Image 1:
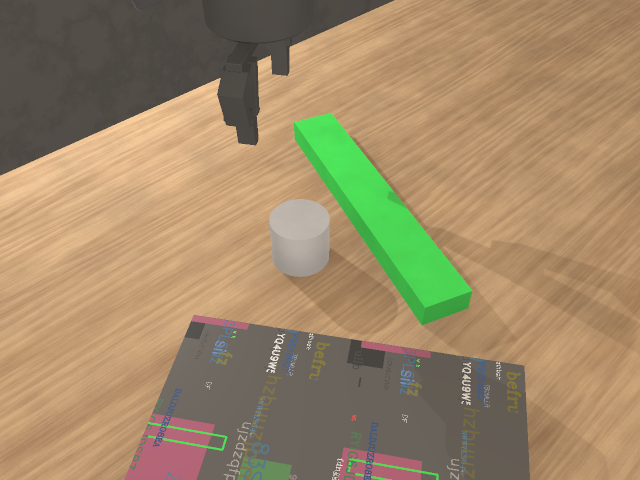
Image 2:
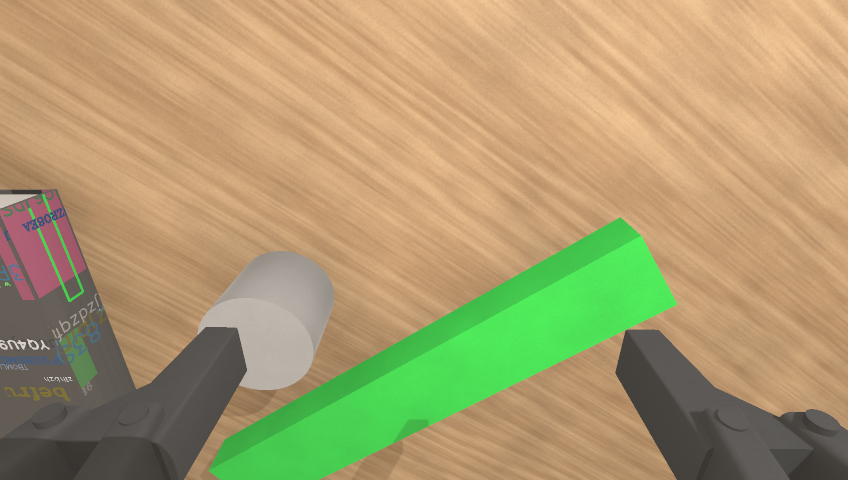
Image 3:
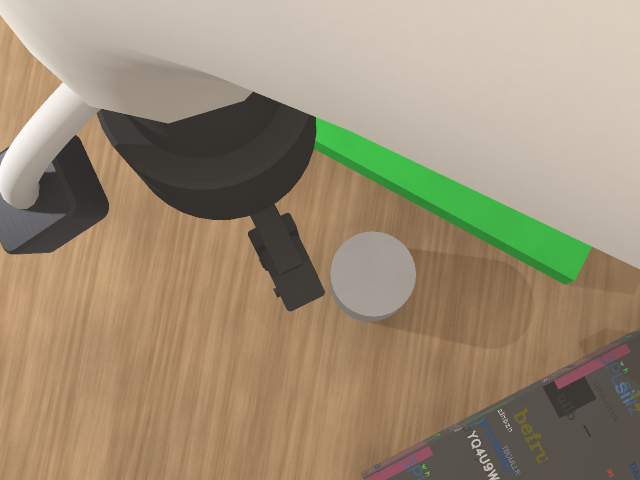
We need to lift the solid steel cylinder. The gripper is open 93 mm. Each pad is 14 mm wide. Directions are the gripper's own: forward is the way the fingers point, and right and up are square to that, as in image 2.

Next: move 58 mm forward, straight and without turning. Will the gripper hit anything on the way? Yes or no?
No

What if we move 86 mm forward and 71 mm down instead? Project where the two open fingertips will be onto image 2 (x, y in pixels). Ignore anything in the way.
[338, 350] and [522, 352]

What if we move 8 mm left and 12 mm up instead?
[198, 308] and [594, 310]

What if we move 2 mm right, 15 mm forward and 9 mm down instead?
[276, 340] and [597, 342]

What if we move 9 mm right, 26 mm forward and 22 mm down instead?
[316, 352] and [603, 354]

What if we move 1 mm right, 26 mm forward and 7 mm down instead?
[283, 313] and [582, 315]

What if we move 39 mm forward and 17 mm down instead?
[297, 316] and [563, 317]

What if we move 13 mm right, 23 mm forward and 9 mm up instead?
[315, 273] and [638, 274]

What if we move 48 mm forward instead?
[298, 260] and [562, 261]
